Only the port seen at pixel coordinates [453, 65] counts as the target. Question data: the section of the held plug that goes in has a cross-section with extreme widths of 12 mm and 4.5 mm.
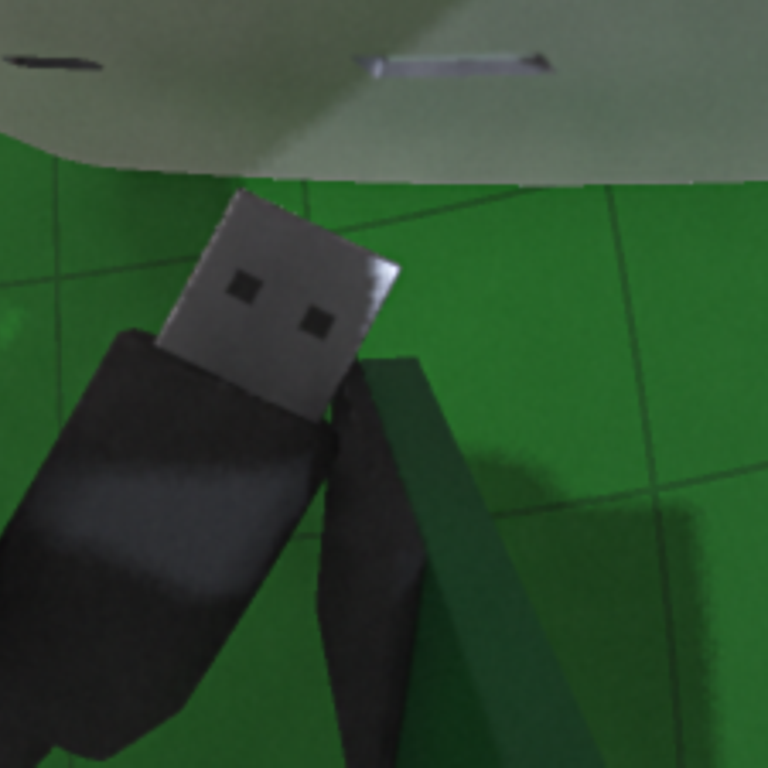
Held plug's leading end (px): (319, 226)
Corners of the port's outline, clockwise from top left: (348, 56), (540, 52), (557, 73), (375, 77)
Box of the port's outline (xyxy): [348, 52, 557, 77]
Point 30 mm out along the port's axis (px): (391, 552)
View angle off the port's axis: 74 degrees
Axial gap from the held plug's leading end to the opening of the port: 10 mm
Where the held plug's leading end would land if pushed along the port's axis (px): (337, 86)
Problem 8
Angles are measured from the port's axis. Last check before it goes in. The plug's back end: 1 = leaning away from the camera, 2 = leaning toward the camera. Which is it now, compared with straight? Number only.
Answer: 1
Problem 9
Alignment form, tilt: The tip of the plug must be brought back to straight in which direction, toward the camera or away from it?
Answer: The tip must be brought back 7° away from the camera.
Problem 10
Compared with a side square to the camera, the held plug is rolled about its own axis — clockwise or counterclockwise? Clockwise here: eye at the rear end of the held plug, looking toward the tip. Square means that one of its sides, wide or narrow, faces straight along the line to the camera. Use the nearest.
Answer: Clockwise
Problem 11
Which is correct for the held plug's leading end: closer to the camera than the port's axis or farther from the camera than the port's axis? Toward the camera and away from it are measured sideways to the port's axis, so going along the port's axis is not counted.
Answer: Farther
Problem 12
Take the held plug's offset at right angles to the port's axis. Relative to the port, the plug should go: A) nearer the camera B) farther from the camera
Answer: A
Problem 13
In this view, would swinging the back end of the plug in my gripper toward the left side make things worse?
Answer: Yes
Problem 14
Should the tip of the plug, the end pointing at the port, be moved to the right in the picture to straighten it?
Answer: No
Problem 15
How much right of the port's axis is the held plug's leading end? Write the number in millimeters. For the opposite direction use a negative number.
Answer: -7
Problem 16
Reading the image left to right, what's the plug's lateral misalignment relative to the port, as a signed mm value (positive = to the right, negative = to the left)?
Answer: -7 mm
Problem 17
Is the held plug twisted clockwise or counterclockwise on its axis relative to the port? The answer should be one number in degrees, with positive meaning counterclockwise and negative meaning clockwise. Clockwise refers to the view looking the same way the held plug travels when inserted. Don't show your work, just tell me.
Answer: -30
